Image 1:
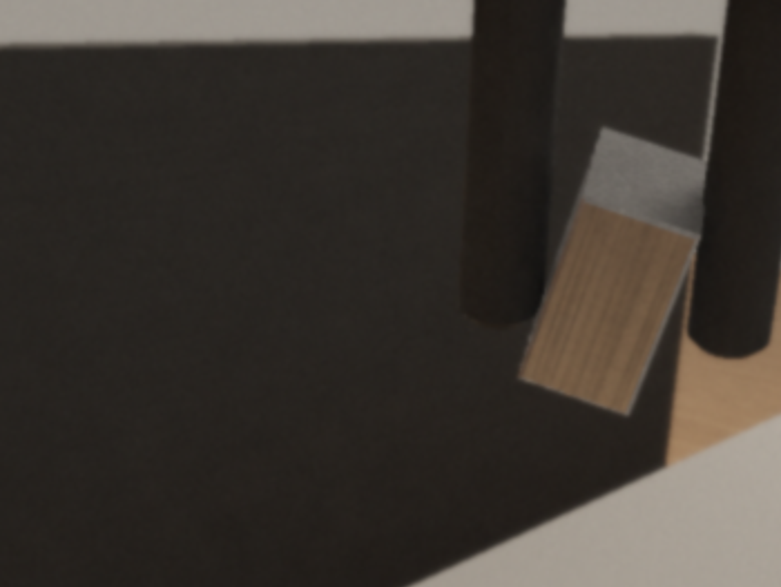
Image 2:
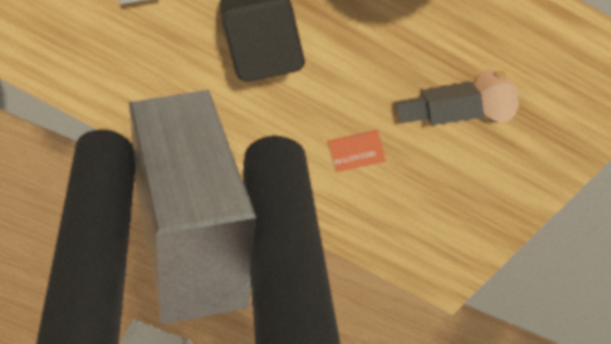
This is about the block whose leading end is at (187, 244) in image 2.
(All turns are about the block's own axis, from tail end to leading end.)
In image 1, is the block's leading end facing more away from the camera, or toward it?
Toward
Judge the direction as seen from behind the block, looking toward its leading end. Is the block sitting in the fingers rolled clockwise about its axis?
No
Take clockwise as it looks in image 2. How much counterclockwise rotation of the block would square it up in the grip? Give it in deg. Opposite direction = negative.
-14
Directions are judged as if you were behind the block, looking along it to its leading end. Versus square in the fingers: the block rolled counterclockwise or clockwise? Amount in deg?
Counterclockwise, 14°
